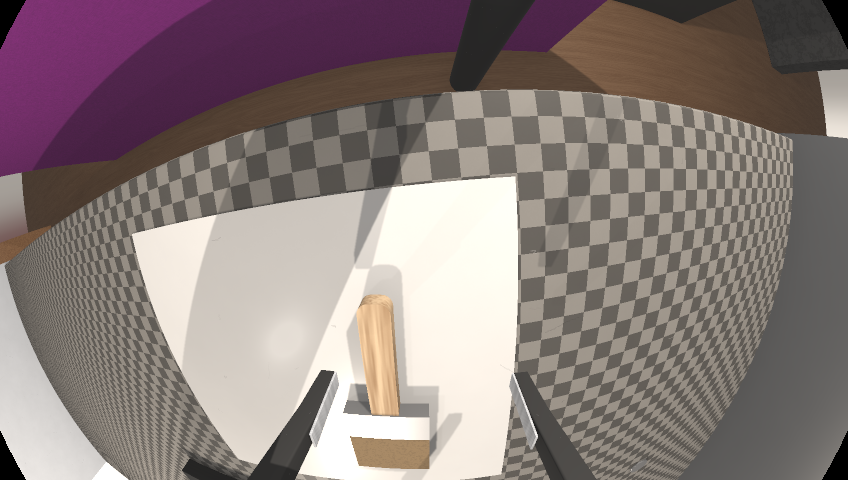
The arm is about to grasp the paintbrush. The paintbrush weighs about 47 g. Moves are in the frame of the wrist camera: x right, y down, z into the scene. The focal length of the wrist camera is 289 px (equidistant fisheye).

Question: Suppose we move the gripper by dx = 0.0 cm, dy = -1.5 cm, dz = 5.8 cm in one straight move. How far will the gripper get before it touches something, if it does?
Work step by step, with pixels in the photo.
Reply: Path of the gripper's tip: (424, 383) to (424, 321)
Height above the table: 3.5 cm to -2.5 cm
After 3.6 cm, a finger hits the table at (498, 335).
Answer: About 3.6 cm

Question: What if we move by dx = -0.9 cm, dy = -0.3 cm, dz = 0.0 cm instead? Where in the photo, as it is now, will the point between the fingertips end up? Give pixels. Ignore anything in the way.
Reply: (405, 377)

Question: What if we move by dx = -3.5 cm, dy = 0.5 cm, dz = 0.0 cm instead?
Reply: (353, 389)

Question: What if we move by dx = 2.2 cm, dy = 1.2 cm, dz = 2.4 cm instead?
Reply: (463, 380)

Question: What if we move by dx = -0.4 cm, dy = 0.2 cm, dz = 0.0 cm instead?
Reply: (414, 386)

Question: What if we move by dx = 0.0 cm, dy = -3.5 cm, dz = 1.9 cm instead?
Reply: (424, 305)

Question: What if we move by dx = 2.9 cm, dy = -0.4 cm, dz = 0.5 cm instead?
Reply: (482, 369)
